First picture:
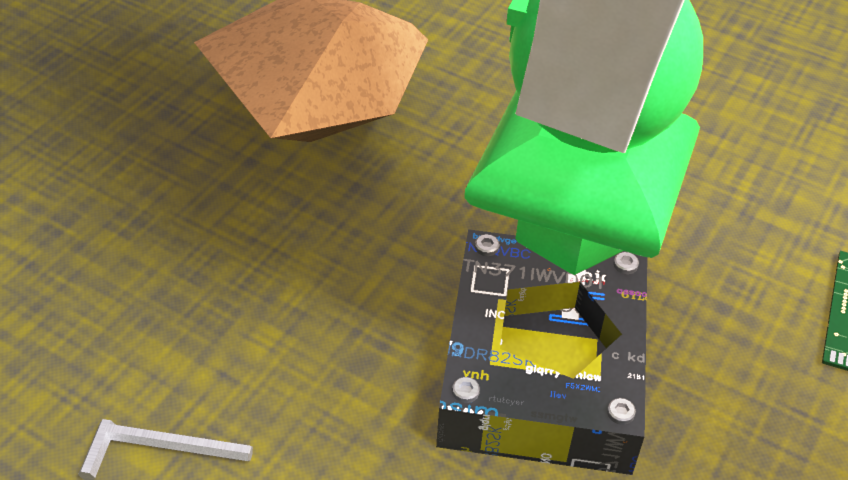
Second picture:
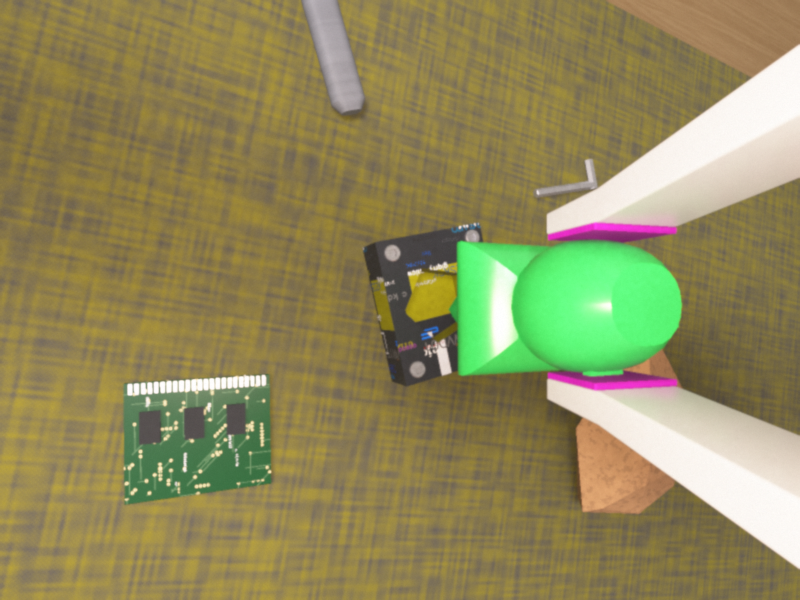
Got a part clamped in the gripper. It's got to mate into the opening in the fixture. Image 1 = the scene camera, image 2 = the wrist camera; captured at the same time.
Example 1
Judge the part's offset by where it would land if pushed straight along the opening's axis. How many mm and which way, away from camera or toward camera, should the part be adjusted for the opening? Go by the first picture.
3.1 mm toward the camera.
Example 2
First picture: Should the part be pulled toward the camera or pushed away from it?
pulled
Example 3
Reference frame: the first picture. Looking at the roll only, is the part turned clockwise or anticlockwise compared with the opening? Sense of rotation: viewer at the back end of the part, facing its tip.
clockwise
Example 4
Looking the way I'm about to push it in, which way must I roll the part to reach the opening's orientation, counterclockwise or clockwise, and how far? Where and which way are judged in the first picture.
Counterclockwise, 13°.
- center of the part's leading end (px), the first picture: (572, 232)
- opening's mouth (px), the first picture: (556, 325)
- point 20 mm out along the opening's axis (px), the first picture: (566, 271)
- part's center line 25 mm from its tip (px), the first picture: (587, 151)
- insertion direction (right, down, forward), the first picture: [-0.03, 0.68, 0.74]
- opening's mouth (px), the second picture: (440, 303)
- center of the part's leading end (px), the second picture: (482, 309)
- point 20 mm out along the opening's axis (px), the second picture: (465, 301)
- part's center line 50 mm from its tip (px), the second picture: (588, 306)
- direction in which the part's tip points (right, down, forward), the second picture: [-0.37, 0.03, 0.93]
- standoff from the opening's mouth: 29.9 mm
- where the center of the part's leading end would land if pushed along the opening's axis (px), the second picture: (443, 310)
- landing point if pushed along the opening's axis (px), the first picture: (556, 315)
